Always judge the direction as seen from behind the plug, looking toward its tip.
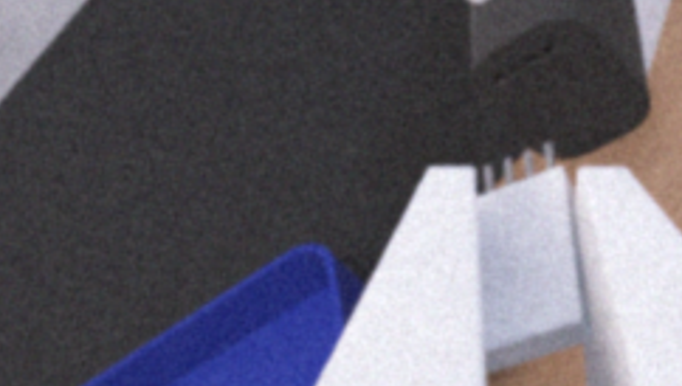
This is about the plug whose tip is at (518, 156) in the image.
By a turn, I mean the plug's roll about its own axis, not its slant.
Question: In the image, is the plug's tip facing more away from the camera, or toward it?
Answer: away
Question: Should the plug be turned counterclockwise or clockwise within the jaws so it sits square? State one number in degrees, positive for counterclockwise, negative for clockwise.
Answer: -25
